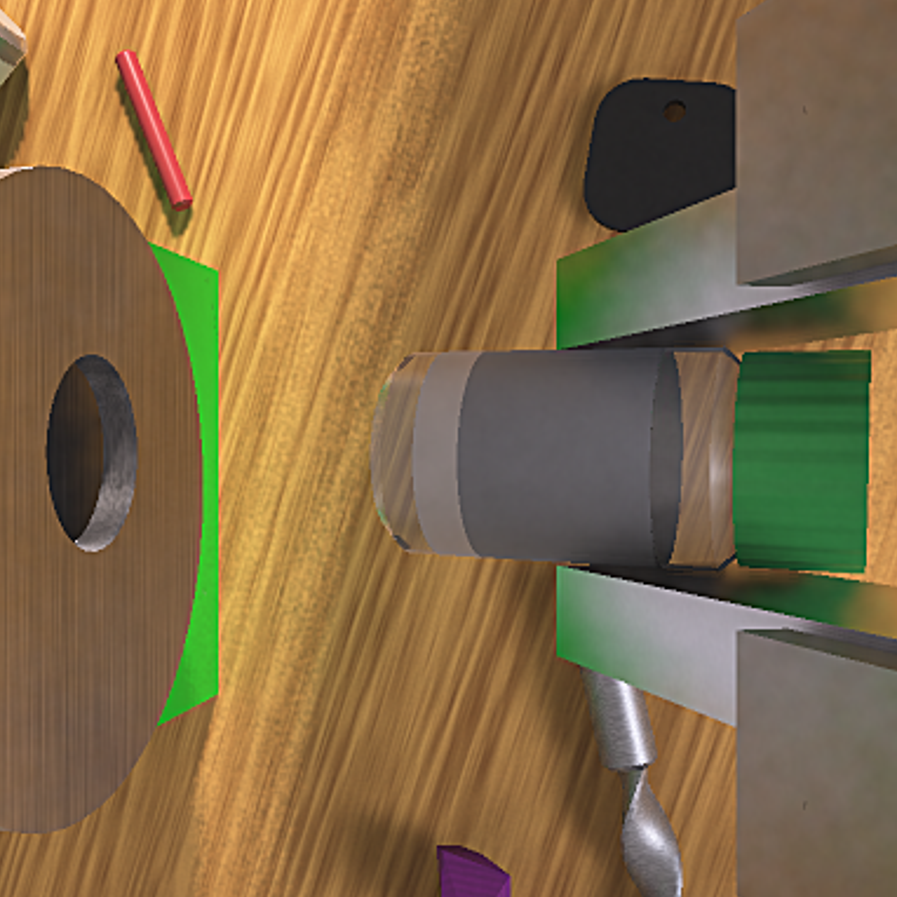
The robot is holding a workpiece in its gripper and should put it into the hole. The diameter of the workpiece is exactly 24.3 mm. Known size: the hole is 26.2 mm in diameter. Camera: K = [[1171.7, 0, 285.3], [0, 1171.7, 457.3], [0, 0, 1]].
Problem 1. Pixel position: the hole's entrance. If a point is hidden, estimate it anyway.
[95, 452]
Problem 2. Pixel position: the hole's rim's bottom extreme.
[95, 550]
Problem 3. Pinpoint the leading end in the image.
[401, 452]
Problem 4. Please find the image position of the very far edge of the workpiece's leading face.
[428, 452]
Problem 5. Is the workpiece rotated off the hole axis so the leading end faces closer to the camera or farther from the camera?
farther
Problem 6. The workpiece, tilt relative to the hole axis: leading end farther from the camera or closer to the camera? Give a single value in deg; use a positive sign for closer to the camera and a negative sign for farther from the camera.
-8
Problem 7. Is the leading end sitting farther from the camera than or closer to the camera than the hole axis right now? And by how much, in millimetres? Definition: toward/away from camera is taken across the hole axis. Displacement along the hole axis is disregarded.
0.5 mm closer
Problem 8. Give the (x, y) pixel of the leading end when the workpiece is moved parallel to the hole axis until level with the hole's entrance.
[93, 452]
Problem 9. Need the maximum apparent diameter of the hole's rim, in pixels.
196
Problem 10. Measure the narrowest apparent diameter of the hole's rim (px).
90
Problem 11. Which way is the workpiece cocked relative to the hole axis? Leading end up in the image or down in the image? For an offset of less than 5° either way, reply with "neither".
neither
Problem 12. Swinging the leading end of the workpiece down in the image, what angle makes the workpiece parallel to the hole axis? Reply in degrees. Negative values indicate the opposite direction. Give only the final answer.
1
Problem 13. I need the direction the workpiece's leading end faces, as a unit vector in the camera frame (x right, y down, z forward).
[-0.90, -0.02, 0.44]
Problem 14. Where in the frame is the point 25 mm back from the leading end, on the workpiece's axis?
[610, 456]
